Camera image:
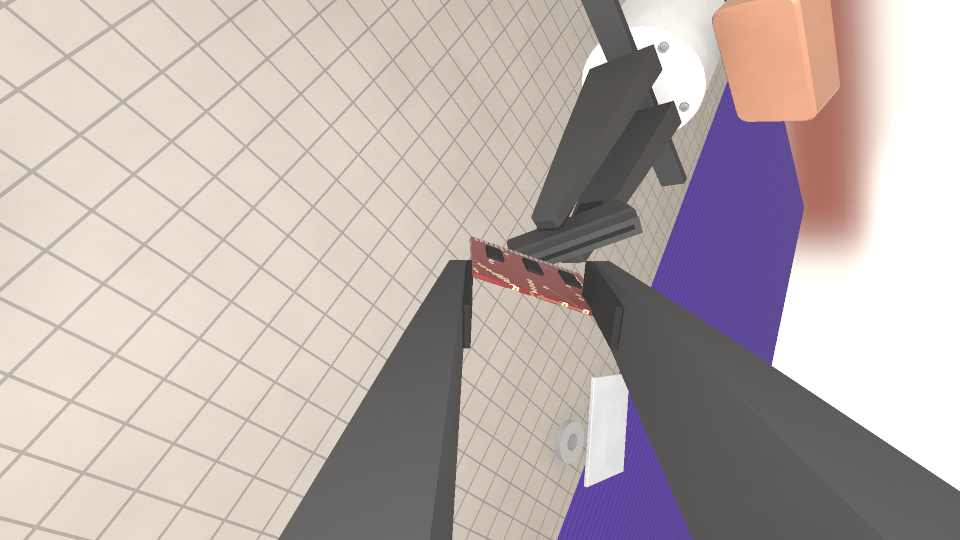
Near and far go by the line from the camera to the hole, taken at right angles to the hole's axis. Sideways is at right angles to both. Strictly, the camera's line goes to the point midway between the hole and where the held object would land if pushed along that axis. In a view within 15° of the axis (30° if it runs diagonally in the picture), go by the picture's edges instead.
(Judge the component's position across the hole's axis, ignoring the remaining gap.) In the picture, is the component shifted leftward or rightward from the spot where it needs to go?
It's shifted leftward.

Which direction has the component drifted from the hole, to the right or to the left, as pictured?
It has drifted to the left.

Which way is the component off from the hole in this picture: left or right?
left

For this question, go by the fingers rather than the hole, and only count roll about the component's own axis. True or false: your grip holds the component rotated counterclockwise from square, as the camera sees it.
False

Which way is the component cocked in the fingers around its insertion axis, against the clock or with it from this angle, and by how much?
With the clock, 19°

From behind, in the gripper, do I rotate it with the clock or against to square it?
against

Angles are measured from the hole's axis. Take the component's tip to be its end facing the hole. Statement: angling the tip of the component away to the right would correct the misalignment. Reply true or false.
true

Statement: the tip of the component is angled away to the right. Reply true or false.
false

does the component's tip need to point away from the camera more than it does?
no

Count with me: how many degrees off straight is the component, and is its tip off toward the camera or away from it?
2 degrees, away from the camera.

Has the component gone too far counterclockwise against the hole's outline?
No
